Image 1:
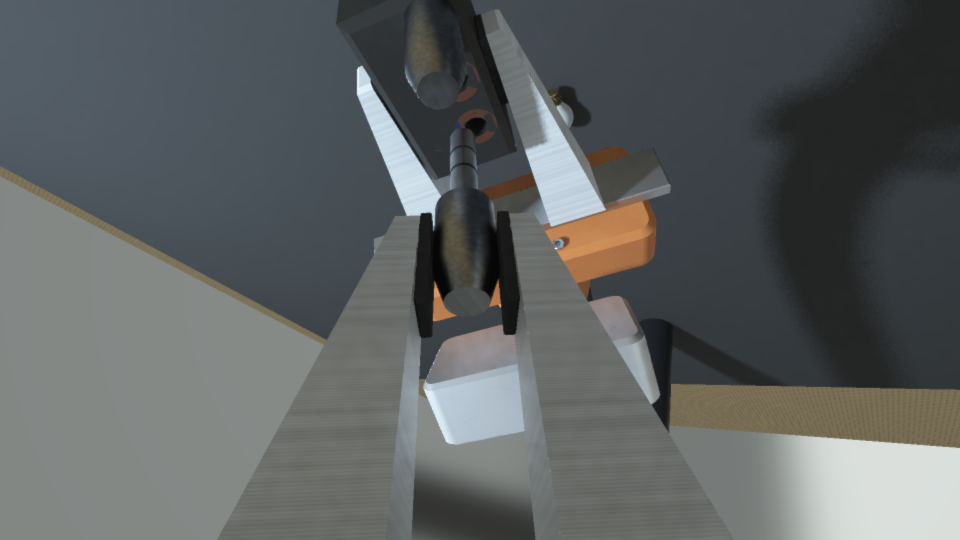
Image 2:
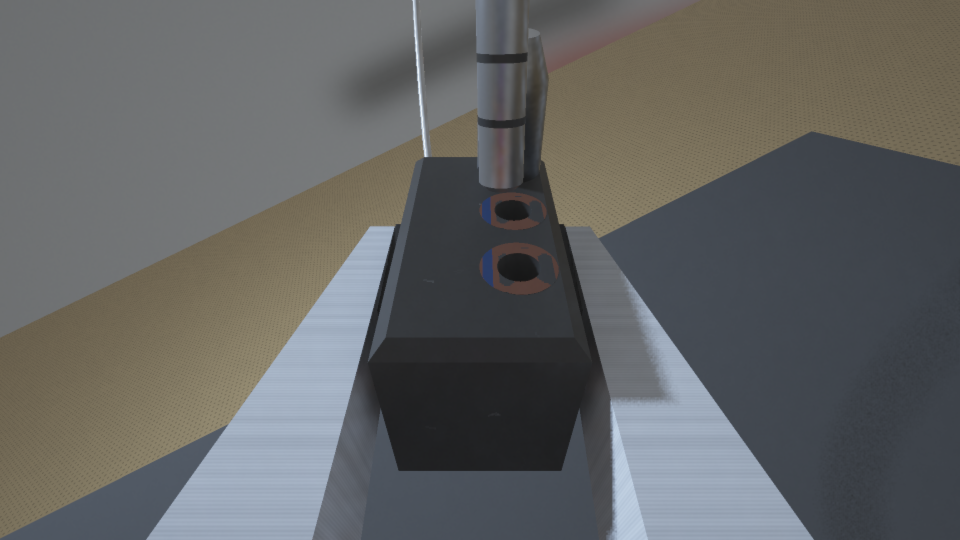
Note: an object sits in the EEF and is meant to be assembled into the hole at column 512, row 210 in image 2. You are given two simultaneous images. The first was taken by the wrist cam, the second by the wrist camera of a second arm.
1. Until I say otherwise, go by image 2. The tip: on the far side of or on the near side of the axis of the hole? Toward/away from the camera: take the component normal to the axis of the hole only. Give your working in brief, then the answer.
Image 2: tip at (500, 187), hole at (512, 210)
Image 1: tip at (462, 137), hole at (456, 81)
Let g be the gap along the axis, d the offset away from image 2's camera, and s the offset to the right in image 2
s ≈ -2.1 mm
In image 2 it looks 3.2 mm out along the axis: 0.84 g + 0.55 d + 0.01 s = 3.2
In image 1 it looks 13.3 mm out along the axis: 0.55 g - 0.82 d - 0.14 s = 13.3
Solving: g = 9.9 mm, d = -9.2 mm
=> near side
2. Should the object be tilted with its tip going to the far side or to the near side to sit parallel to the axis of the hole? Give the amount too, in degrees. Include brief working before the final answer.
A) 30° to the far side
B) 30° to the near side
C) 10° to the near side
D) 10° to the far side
If it were straight, the object would be seen about 60° from end-on
It's seen about 70° from end-on
Its back end leans 70 - 60 = 10° to the far side, so its tip points to the near side
=> D
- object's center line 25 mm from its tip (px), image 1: (464, 196)
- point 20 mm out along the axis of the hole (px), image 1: (464, 133)
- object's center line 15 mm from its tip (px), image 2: (501, 74)
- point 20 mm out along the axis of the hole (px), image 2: (519, 94)
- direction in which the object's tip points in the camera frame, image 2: [0.02, 0.86, 0.51]
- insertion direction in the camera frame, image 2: [0.00, 0.75, 0.66]
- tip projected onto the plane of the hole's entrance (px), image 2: (498, 241)
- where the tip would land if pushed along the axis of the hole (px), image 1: (459, 113)
